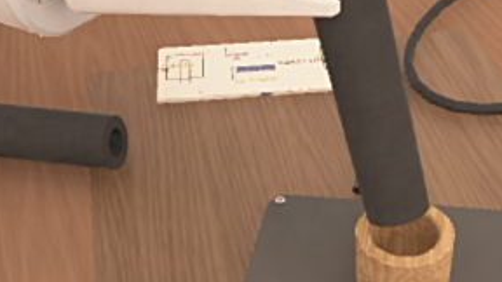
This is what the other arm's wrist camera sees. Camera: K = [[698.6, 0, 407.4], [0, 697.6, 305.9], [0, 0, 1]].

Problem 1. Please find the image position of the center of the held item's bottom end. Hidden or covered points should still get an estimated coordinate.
(398,210)
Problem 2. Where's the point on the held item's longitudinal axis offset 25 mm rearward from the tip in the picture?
(383,148)
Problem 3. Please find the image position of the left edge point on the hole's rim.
(371,229)
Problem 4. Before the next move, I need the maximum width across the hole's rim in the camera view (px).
68
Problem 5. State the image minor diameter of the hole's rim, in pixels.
46
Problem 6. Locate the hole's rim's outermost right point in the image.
(439,232)
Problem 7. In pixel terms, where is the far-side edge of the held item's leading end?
(401,196)
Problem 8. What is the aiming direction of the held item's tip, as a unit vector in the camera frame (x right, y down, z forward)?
[0.20, 0.81, 0.55]
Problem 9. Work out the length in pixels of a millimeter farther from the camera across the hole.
1.8
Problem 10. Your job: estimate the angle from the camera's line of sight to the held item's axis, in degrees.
64
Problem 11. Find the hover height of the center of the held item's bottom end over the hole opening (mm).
4.4
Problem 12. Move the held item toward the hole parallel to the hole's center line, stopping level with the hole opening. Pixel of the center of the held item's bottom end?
(397,219)
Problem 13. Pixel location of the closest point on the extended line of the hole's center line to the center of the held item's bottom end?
(405,222)
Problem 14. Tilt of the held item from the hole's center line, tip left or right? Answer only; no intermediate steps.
Right
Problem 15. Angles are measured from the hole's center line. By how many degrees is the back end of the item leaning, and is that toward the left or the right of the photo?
15°, toward the left.
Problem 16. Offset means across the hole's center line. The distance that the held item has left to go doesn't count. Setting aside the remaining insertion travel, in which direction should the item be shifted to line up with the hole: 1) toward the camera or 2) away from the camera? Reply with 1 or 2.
1
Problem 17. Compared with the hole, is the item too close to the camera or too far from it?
Too far
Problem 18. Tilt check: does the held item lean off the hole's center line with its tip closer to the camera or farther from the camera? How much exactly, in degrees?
14° closer
